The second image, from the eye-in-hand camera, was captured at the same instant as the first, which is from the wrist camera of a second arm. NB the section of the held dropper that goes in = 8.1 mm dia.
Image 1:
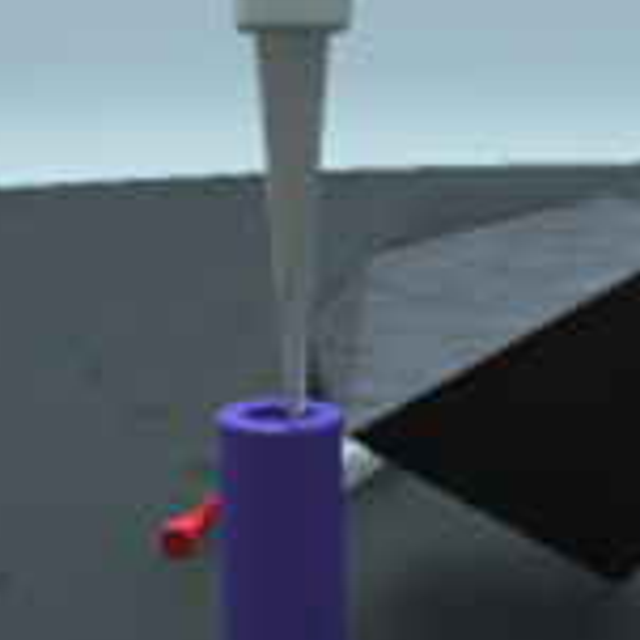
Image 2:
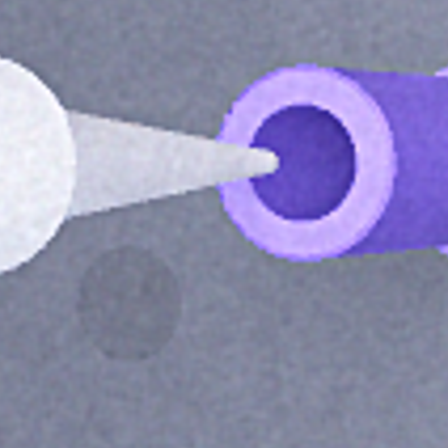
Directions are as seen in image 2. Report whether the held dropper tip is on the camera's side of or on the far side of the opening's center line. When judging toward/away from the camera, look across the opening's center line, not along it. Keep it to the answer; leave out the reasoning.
Far side
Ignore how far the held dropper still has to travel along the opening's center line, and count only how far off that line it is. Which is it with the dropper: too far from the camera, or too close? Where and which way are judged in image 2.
Too far from the camera, 2.6 mm.
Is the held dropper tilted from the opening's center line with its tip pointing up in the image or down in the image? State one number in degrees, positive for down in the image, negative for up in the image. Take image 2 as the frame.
0
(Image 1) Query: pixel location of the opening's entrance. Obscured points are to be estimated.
(279, 412)
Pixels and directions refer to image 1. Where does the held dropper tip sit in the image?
(296, 415)
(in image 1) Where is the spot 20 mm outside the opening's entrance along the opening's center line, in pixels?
(276, 233)
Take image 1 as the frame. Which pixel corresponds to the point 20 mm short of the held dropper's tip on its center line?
(293, 234)
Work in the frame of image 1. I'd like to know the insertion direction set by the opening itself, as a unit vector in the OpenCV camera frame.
[0.00, 0.96, 0.29]
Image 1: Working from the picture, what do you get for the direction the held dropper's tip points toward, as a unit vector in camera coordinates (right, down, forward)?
[0.00, 0.96, 0.29]
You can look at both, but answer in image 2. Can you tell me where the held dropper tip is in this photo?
(267, 162)
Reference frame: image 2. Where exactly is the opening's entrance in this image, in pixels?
(301, 163)
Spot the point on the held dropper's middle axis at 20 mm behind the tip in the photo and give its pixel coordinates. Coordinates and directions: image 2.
(147, 163)
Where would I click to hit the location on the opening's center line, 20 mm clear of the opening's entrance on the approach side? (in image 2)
(184, 164)
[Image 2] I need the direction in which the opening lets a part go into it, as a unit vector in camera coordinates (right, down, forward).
[0.32, 0.01, 0.95]
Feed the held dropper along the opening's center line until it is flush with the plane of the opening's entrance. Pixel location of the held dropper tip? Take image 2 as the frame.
(268, 162)
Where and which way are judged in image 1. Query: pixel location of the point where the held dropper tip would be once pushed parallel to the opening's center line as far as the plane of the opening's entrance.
(296, 416)
